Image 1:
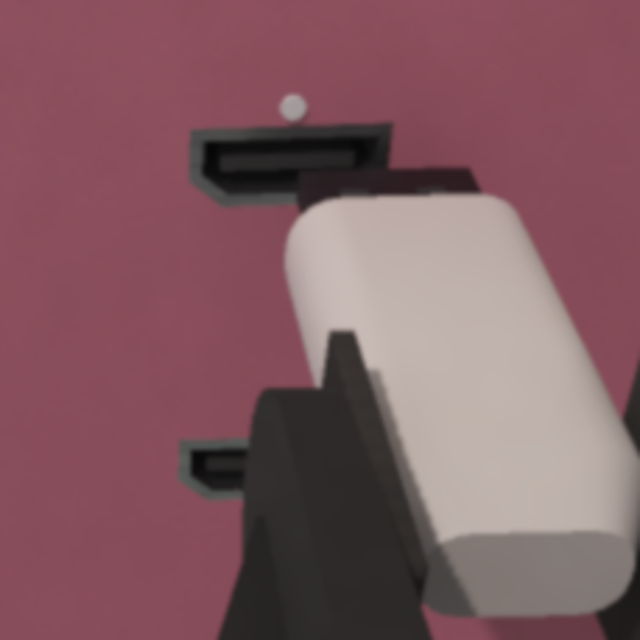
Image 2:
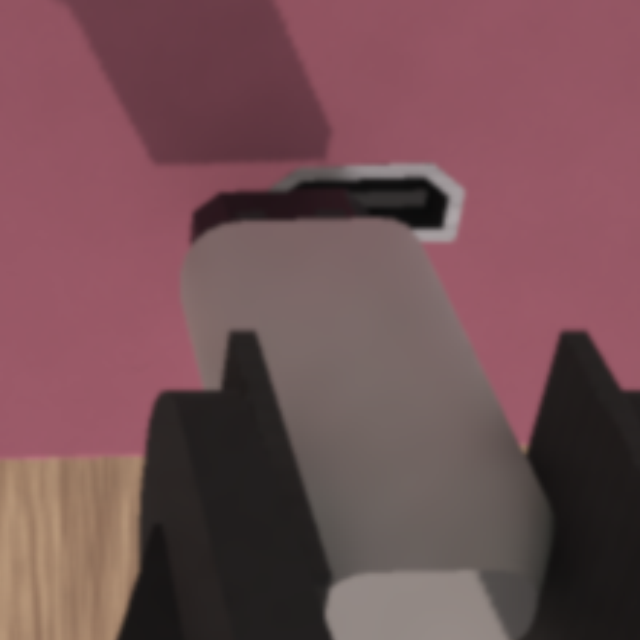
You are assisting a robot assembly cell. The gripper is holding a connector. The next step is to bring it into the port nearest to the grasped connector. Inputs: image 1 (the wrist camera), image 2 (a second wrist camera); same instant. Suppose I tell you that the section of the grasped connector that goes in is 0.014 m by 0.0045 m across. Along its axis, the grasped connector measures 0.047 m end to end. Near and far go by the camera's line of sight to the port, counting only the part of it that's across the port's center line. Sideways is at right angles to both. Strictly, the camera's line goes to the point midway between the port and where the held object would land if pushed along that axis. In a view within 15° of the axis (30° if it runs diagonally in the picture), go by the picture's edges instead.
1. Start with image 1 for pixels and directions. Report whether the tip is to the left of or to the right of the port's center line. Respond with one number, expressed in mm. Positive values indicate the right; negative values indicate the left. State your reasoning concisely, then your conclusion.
Tip at (380, 191), port at (288, 165)
Gap along the axis ≈ 2.8 mm
Pushed straight in, it lands at (374, 175)
Its miss has a component of 77.4 px to the right
Scale that way ≈ 12.2 px/mm
Offset = 77.4 / 12.2 = 6.3 mm
Answer: +6.3
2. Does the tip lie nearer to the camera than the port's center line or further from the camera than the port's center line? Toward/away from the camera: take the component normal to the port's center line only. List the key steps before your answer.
Image 1: tip at (380, 191), port at (288, 165)
Image 2: tip at (278, 213), port at (359, 205)
Let g be the gap along the axis, d the offset away from image 1's camera, and s the offset to the right in image 1
s ≈ 6.3 mm
In image 1 it looks 4.4 mm out along the axis: 0.47 g + 0.88 d - 0.04 s = 4.4
In image 2 it looks -2.0 mm out along the axis: 0.55 g - 0.83 d - 0.07 s = -2.0
Solving: g = 2.8 mm, d = 3.8 mm
Answer: further
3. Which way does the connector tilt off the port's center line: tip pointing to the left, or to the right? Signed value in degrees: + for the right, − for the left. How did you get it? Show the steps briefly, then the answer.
Tip at (380, 191)
30 mm back along its center line: (460, 404)
If it were straight, that would be at (462, 397)
The difference has a component of 3.2 px to the left
At about 15.12 px/mm, that's 3.2 / 15.12 = 0.2 mm
Its back end leans asin(0.2 / 30) = 0° that way
Answer: 0
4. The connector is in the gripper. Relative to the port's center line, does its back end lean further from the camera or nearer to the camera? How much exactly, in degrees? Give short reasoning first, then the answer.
If it were straight, the connector would be seen about 30° from end-on
It's seen about 31° from end-on
Its back end leans 31 - 30 = 1° further from the camera, so its tip points nearer to the camera
Answer: 1° further
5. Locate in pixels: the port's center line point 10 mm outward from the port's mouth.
(306, 223)
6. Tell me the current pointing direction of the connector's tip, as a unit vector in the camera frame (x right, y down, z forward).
[0.00, -0.60, 0.80]
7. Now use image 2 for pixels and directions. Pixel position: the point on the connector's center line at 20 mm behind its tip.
(329, 352)
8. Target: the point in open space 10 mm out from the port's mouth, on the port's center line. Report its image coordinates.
(387, 270)
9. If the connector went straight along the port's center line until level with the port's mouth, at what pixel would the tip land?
(271, 195)
